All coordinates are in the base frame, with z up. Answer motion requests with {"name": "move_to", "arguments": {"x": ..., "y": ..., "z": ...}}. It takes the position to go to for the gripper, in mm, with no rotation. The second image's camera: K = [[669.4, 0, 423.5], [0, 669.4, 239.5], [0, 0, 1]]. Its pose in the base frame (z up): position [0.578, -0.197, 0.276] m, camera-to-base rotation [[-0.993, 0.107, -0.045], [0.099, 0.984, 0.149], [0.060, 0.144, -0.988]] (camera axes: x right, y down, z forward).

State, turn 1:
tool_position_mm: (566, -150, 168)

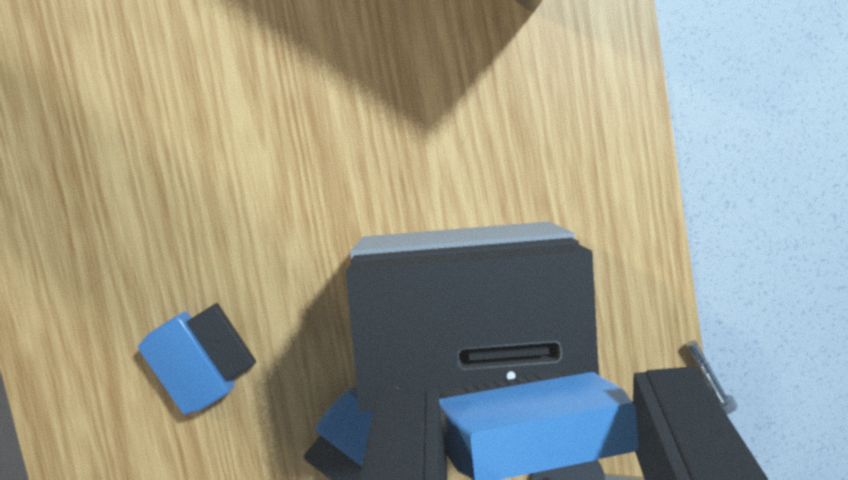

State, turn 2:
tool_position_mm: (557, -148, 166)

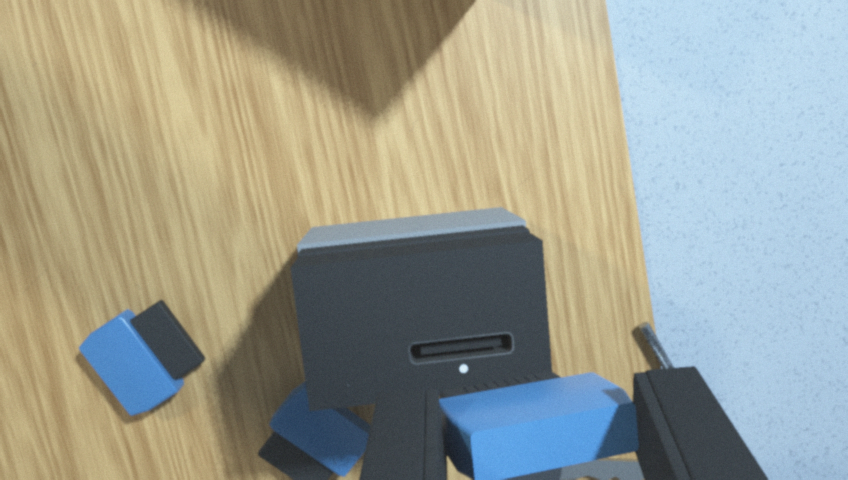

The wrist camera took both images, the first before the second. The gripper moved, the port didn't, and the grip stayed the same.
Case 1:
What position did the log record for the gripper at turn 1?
(566, -150, 168)
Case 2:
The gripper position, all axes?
(557, -148, 166)
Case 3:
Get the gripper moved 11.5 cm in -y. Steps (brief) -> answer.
Now at (557, -148, 166)
Move by (0, -115, 0)
x: 557 + 0 = 557
y: -148 - 115 = -263
z: 166 + 0 = 166
Final answer: {"name": "move_to", "arguments": {"x": 557, "y": -263, "z": 166}}
